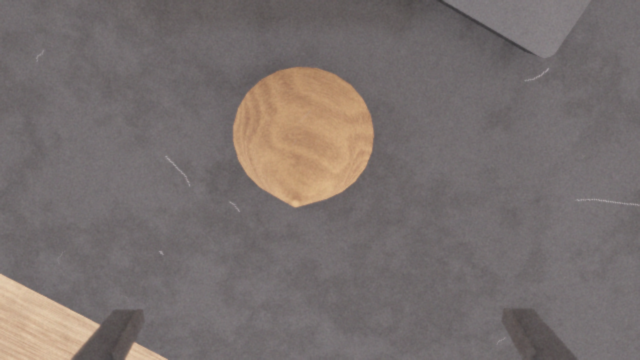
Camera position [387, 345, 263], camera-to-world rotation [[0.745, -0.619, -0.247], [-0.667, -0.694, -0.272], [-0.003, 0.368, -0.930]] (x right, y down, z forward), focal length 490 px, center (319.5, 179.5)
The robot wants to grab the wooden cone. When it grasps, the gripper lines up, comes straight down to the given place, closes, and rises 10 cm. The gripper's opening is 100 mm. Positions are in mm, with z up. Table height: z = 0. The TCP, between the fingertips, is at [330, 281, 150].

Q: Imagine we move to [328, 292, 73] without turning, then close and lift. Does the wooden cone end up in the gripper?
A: Yes

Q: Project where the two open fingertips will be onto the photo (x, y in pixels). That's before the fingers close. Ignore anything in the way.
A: [183, 188] and [420, 187]

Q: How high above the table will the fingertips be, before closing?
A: 73 mm
